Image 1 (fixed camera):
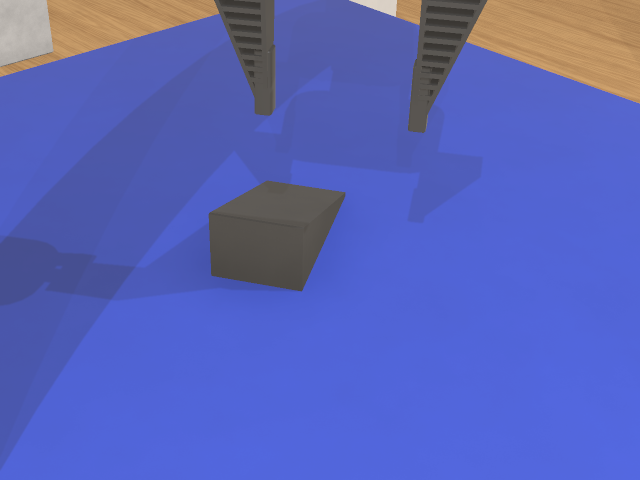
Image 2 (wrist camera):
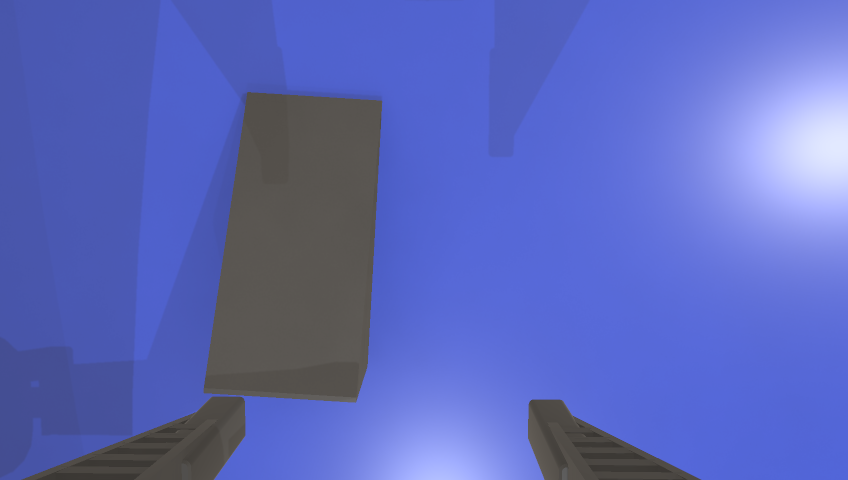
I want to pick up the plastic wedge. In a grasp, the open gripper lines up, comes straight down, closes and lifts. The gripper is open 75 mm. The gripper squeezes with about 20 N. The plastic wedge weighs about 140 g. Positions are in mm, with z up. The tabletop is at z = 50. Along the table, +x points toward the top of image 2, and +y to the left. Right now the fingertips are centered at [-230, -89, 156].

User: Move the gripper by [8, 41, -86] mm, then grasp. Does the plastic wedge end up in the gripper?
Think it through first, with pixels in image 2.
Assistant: Open fingertips: [209, 315] and [392, 317]
Their height above the table: 19 mm
Way in: clear.
The fingers overlap it by 18 mm from their tips.
Width at the pads: 56 mm
Once gripped, the pads press on it head-on.
Weight: about 140 g
Center of mass: [300, 276], 16 mm horizontally from the middle of where it's gripped
The pads can hold that.
Answer: Yes
